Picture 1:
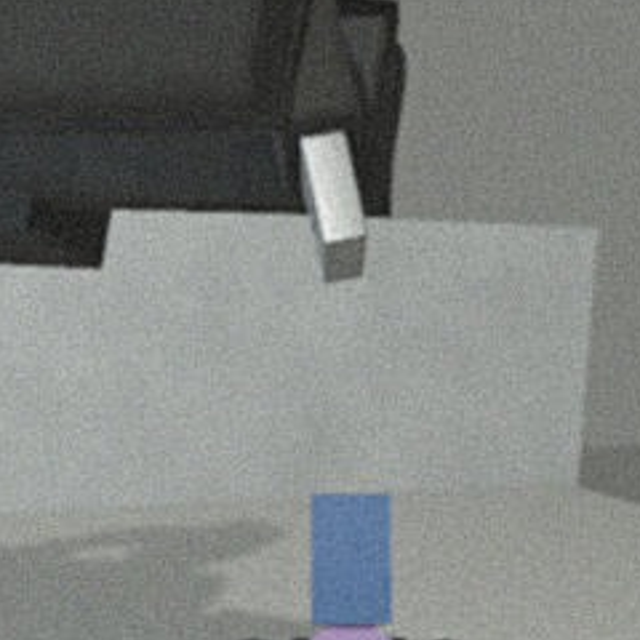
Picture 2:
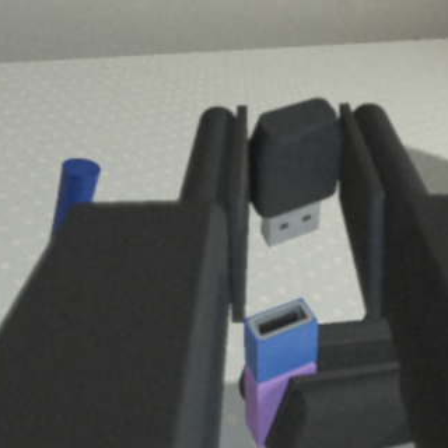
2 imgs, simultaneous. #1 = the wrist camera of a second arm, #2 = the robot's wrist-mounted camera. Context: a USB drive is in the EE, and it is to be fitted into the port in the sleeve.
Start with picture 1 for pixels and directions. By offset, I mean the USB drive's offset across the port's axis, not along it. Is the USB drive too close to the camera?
Yes.
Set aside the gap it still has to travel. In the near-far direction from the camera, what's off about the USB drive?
It's too near the camera.
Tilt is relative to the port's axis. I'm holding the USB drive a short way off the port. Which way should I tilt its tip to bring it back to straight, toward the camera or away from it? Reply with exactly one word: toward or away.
away
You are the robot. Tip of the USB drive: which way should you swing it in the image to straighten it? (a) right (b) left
b
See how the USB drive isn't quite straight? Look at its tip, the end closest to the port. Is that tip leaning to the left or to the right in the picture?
Right
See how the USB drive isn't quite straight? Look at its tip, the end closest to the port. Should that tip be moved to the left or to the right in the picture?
Left
